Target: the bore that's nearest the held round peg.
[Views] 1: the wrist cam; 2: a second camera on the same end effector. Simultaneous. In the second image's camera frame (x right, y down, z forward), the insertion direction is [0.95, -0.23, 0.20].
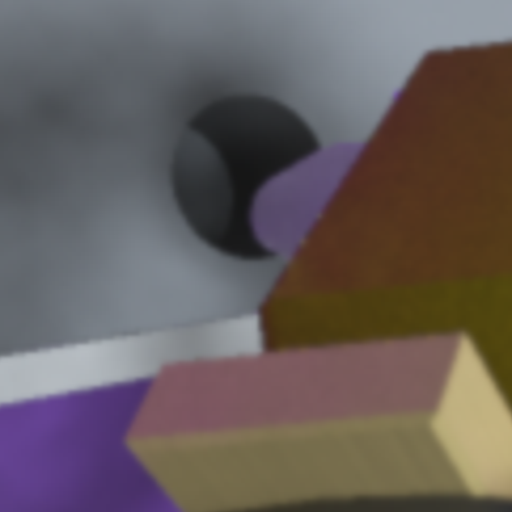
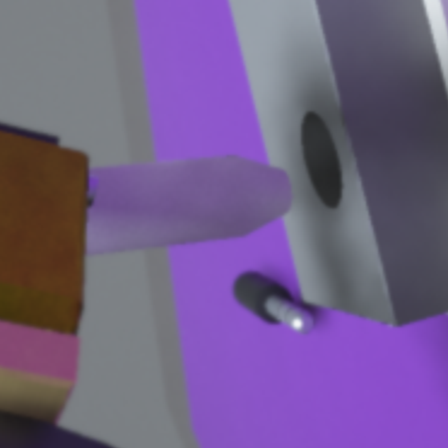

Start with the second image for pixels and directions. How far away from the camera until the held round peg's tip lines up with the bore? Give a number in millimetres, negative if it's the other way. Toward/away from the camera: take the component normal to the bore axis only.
5

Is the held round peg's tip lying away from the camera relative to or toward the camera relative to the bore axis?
Toward

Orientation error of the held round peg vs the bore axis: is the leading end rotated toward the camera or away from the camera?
Away

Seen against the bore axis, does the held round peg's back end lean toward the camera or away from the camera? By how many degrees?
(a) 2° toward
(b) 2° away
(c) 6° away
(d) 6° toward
d
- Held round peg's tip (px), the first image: (284, 214)
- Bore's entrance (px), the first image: (253, 176)
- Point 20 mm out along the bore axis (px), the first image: (361, 153)
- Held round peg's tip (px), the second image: (282, 191)
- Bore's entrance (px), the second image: (320, 160)
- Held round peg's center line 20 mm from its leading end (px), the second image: (179, 202)
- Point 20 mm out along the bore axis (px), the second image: (223, 184)
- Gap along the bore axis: 11 mm
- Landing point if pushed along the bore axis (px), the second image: (335, 177)
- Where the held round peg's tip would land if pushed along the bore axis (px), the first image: (228, 224)

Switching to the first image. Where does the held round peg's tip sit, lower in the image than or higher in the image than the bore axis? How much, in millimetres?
Lower, 5 mm

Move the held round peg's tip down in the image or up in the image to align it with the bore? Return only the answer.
Up
